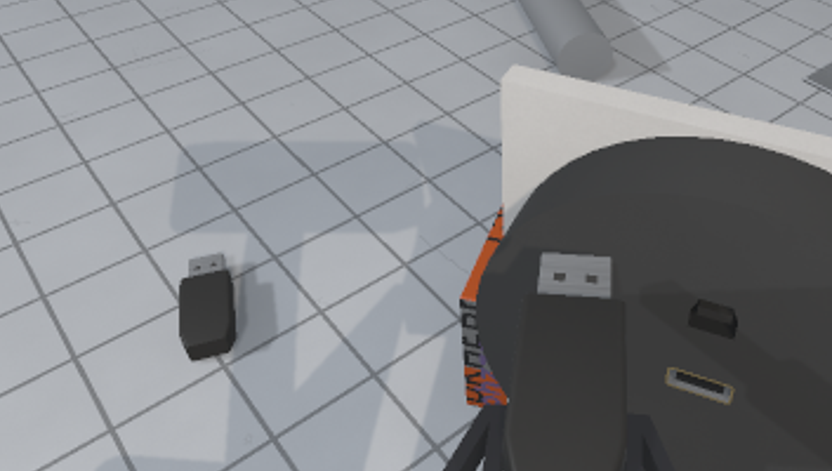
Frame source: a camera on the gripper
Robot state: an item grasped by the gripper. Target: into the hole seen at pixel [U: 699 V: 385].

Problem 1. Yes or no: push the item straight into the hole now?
No. Swing the item's rear end 17 deg left and 4 deg away from the camera, pivoting on its tip. Move the item 28.5 mm right and 28.0 mm away from the camera. Then push it straight in.
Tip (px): (576, 263)
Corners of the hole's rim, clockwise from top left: (670, 368), (732, 388), (728, 402), (667, 383)
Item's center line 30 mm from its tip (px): (566, 413)
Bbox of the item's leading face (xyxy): [541, 251, 611, 275]
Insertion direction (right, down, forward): [0.35, -0.55, 0.76]
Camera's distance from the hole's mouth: 16.5 cm
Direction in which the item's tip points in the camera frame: [0.05, -0.57, 0.82]
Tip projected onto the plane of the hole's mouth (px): (590, 234)
